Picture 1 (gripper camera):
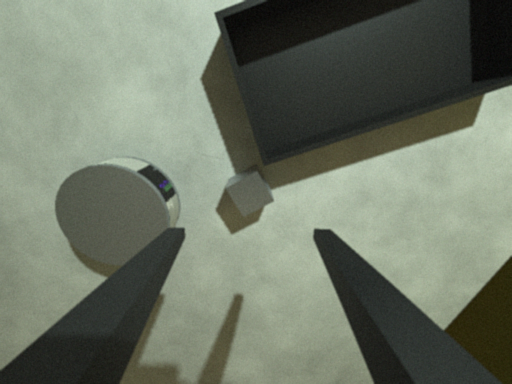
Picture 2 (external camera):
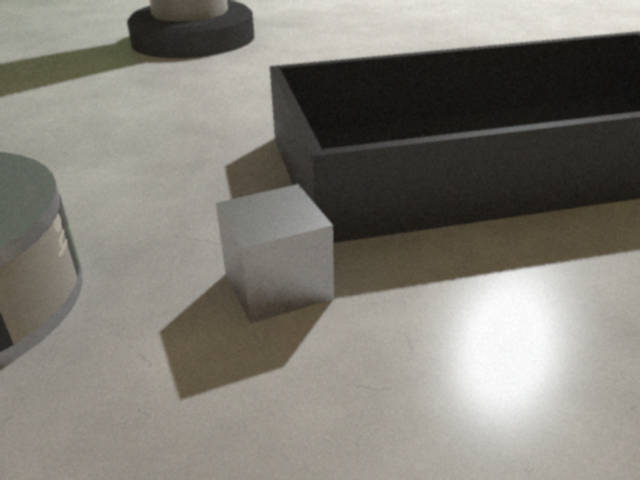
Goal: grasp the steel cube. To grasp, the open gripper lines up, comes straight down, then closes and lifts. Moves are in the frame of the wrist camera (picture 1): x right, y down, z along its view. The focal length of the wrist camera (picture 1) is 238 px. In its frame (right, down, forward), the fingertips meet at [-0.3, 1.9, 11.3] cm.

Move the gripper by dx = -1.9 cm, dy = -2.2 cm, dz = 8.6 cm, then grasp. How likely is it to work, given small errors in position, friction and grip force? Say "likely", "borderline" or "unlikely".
unlikely

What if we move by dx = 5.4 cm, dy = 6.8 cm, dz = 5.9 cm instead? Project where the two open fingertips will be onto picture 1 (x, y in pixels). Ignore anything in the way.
[285, 312] and [368, 312]

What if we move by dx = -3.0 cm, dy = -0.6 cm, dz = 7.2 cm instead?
[174, 208] and [252, 208]

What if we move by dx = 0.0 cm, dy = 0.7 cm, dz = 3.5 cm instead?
[202, 234] and [299, 235]

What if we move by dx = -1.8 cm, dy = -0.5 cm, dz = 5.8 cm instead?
[184, 211] and [269, 212]

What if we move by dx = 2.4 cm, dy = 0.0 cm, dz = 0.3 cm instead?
[236, 230] and [360, 231]

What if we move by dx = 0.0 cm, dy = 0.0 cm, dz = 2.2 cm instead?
[196, 225] and [304, 226]

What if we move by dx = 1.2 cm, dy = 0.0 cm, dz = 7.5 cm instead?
[228, 216] and [305, 216]

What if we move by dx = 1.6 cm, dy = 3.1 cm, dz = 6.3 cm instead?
[231, 259] and [314, 259]
